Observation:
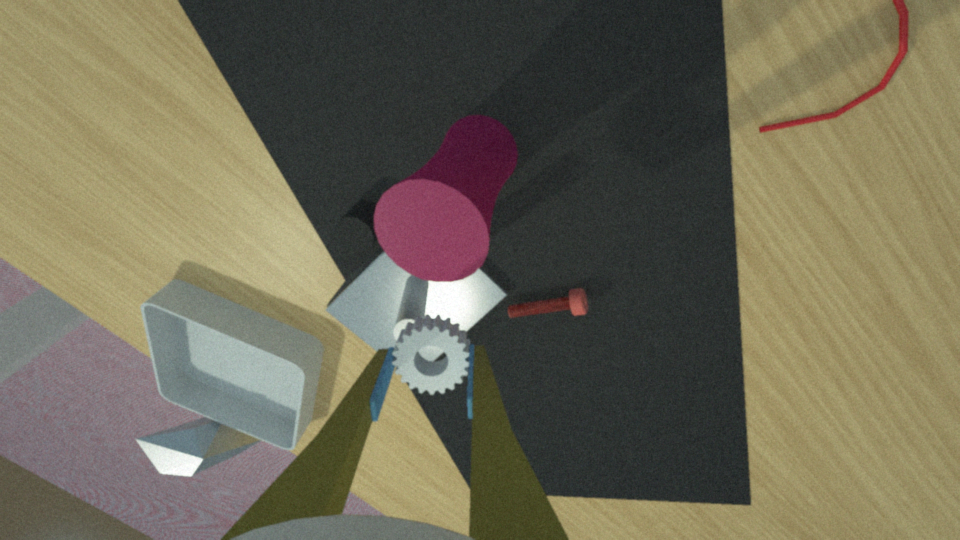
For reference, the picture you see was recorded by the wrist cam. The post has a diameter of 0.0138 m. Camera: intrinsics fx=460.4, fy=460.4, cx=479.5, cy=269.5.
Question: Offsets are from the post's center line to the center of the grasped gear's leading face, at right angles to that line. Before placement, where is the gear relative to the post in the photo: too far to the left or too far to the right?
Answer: It's too far to the right.

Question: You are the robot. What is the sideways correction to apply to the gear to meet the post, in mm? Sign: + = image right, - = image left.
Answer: -12.2 mm

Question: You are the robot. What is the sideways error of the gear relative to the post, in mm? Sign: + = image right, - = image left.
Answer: +12.2 mm

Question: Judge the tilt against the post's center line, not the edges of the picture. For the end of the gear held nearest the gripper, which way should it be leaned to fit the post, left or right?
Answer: right

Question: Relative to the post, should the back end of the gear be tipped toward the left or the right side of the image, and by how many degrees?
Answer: Toward the right side, 3 degrees

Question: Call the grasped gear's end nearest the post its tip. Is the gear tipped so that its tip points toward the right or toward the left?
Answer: Its tip points toward the right.
